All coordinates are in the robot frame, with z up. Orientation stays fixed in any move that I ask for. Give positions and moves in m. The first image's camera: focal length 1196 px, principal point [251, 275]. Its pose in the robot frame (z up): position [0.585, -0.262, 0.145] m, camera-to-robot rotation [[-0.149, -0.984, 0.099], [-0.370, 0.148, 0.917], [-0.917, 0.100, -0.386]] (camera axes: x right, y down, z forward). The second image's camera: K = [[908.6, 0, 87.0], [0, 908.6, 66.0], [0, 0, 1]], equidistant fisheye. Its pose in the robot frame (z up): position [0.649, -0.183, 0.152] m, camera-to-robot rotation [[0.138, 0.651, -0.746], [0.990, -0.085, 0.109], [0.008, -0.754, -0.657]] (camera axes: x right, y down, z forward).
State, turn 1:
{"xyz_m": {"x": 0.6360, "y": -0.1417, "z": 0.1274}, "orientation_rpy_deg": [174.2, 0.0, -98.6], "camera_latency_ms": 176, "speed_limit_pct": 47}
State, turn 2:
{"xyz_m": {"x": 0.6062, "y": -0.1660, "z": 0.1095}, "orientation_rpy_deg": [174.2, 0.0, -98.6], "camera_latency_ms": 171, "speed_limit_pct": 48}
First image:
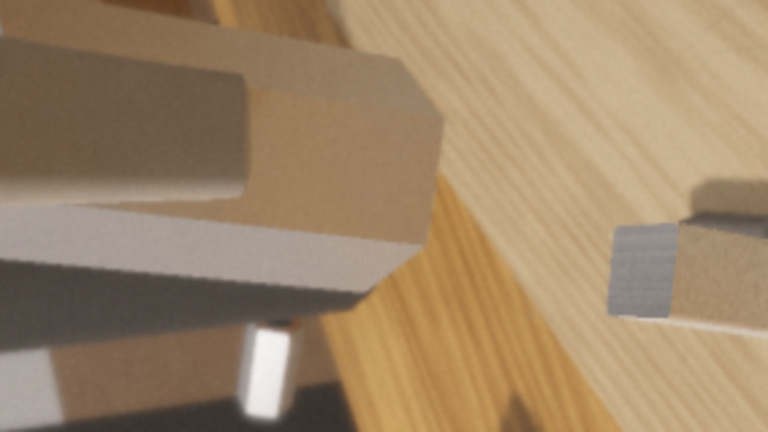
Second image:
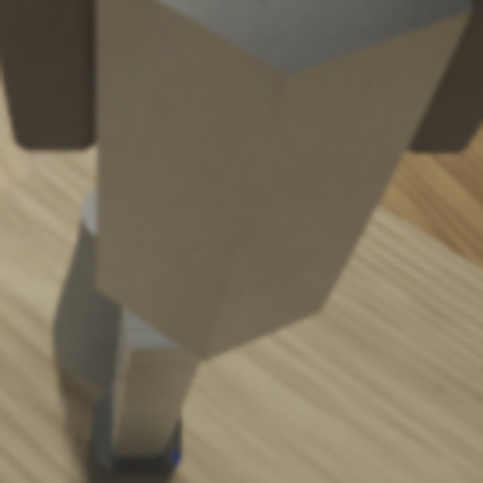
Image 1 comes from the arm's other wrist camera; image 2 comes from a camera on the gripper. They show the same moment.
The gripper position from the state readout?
{"x": 0.6062, "y": -0.1660, "z": 0.1095}
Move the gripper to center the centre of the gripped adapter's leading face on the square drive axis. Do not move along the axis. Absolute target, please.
{"x": 0.6012, "y": -0.1667, "z": 0.1106}
